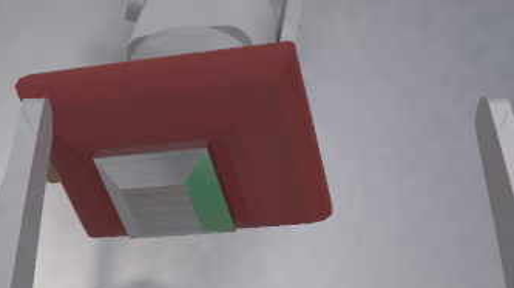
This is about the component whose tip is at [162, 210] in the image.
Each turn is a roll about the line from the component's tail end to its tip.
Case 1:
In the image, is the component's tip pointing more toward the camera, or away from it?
Toward
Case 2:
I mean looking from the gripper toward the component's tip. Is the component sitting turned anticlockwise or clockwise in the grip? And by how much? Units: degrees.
28° clockwise
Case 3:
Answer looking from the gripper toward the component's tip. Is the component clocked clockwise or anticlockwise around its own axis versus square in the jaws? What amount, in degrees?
28° clockwise
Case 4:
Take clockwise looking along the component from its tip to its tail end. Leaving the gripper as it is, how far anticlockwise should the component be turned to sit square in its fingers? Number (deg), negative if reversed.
-28
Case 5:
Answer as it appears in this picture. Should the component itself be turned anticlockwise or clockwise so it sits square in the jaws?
Clockwise
